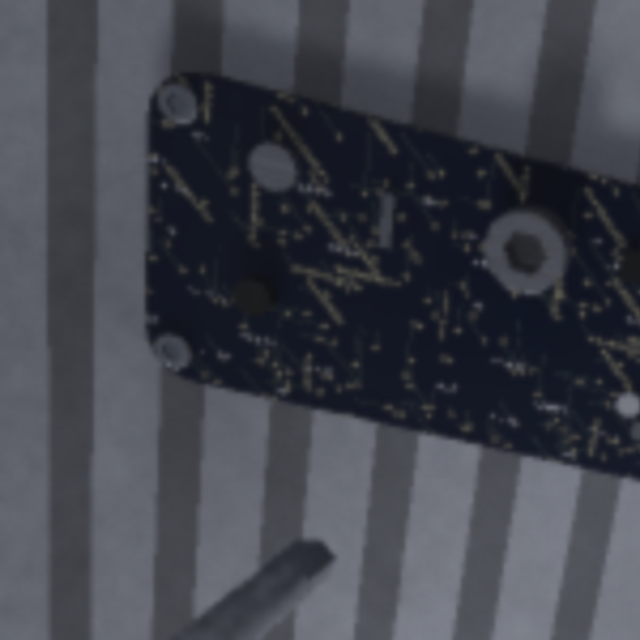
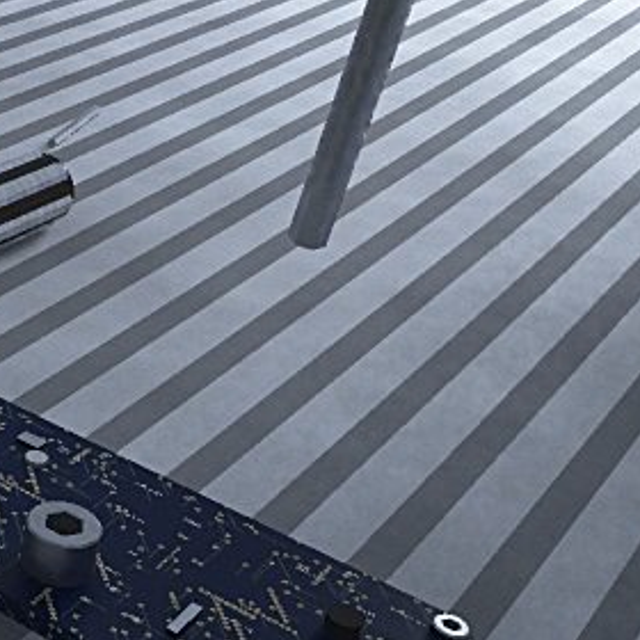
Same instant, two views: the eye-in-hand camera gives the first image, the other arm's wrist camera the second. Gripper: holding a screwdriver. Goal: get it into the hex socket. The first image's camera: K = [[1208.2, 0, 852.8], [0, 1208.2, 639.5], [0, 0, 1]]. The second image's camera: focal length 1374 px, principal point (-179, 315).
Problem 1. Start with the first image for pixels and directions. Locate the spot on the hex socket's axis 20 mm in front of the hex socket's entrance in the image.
(500, 271)
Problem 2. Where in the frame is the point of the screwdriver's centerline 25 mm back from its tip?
(231, 626)
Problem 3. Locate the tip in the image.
(314, 556)
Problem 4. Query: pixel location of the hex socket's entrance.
(524, 253)
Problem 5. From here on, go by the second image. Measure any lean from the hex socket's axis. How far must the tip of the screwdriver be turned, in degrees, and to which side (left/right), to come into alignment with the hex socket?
5 degrees, right
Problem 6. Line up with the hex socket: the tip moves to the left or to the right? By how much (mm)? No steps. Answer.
left, 31.2 mm
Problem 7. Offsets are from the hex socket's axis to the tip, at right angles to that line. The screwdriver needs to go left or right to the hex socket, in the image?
Left
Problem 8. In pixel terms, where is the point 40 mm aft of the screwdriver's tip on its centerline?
(380, 29)
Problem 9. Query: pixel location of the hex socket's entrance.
(64, 523)
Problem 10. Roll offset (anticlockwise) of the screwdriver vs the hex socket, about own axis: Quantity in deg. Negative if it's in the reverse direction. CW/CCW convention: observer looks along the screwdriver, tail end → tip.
15
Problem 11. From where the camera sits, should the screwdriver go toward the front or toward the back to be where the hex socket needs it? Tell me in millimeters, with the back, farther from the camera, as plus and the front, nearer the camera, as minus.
-32.0 mm
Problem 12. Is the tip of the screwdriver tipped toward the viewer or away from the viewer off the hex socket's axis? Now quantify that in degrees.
away, 1°
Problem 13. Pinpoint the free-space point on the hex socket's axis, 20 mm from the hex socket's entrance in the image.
(79, 432)
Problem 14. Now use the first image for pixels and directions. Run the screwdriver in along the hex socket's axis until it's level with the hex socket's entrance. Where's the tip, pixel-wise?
(405, 458)
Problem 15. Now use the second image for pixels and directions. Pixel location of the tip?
(305, 242)
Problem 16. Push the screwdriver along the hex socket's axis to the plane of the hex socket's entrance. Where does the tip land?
(250, 466)
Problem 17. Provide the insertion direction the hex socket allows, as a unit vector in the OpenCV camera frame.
[-0.05, 0.87, 0.49]
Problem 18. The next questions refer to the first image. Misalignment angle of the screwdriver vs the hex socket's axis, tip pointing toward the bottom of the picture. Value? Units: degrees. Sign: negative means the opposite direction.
1
